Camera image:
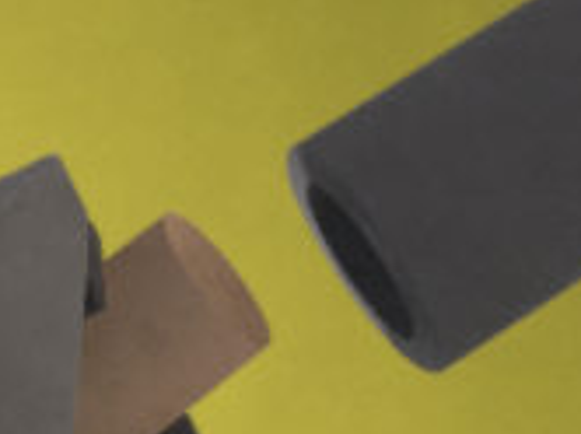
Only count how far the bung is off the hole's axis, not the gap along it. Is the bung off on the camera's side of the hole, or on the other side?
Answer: the camera's side
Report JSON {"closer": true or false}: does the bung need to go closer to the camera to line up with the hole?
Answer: {"closer": false}
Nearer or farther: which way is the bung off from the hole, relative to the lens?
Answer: Nearer
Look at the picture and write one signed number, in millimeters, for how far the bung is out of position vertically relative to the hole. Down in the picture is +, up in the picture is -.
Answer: -4.4 mm
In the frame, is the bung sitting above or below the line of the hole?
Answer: Above
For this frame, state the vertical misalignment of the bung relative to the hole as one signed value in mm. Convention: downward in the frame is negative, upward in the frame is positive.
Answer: +4.4 mm
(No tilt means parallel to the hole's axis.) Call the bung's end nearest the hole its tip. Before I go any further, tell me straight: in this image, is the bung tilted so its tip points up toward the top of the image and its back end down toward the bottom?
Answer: Yes
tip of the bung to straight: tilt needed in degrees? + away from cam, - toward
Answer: +21°
